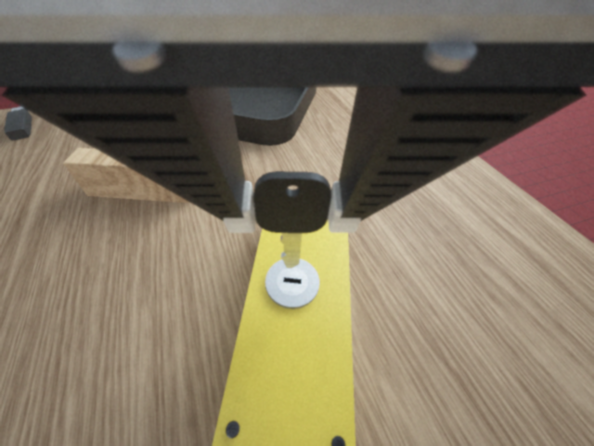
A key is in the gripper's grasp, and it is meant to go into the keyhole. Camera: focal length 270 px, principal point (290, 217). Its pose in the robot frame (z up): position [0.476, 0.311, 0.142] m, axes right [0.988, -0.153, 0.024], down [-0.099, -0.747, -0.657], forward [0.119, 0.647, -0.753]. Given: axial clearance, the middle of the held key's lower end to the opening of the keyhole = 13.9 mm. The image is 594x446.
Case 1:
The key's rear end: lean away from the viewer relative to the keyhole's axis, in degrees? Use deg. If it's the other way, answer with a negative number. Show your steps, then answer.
If it were straight, the key would be seen about 31° from end-on
It's seen about 34° from end-on
Its rear end leans 34 - 31 = 3° away from the viewer, so its tip points toward the viewer
So: 3
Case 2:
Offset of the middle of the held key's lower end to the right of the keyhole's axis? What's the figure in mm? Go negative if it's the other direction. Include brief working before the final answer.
Tip at (289, 266), keyhole at (292, 280)
Gap along the axis ≈ 13.9 mm
Pushed straight in, it lands at (288, 282)
Its miss has a component of 3.7 px to the left
Scale that way ≈ 2.26 px/mm
Offset = 3.7 / 2.26 = 1.6 mm
So: -1.6
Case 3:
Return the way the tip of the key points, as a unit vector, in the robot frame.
[-0.01, -0.05, -1.00]
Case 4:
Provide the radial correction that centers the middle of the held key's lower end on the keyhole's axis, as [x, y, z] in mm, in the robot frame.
[1.8, 0.6, 0.0]
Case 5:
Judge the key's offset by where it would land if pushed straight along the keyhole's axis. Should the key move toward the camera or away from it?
away
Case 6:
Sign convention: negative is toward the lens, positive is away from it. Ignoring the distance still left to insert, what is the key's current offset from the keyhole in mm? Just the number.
-0.9
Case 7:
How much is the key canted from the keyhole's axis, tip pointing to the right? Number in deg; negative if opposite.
0
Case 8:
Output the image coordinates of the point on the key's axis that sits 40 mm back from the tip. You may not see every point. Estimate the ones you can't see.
(292, 189)
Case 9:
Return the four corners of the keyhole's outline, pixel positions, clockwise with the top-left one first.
(283, 276), (301, 279), (301, 284), (282, 282)
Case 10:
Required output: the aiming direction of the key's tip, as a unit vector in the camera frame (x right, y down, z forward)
[-0.03, 0.70, 0.72]
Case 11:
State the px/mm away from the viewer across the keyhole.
2.1
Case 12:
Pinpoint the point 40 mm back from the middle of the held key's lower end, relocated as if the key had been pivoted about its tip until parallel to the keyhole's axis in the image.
(292, 194)
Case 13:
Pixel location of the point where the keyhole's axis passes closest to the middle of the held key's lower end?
(293, 264)
